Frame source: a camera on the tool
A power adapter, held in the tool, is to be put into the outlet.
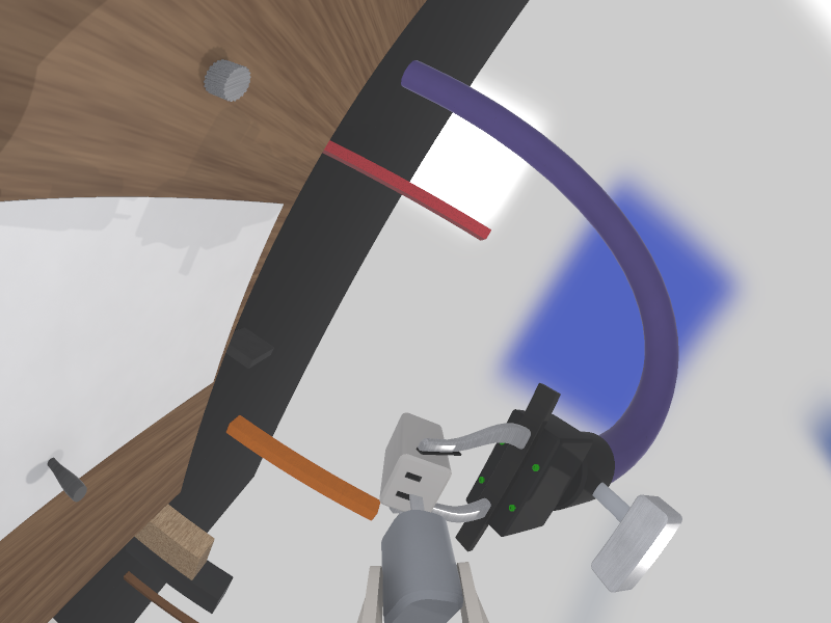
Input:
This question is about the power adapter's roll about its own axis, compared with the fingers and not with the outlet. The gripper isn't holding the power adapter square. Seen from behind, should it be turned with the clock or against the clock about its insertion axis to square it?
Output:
It should be turned against the clock.
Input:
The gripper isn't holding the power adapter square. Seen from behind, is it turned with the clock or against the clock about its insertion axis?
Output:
It's turned with the clock.
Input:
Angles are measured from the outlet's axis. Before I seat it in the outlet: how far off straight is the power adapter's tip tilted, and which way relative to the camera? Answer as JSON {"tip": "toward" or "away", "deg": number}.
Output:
{"tip": "toward", "deg": 8}
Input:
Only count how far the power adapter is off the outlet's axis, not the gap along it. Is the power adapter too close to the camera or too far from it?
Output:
Too far
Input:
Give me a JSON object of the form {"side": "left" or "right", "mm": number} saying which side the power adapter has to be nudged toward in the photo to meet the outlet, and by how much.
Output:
{"side": "left", "mm": 0.8}
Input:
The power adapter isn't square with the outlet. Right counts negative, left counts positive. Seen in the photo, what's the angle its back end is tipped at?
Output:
-4°
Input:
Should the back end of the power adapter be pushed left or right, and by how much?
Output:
Left, 4°
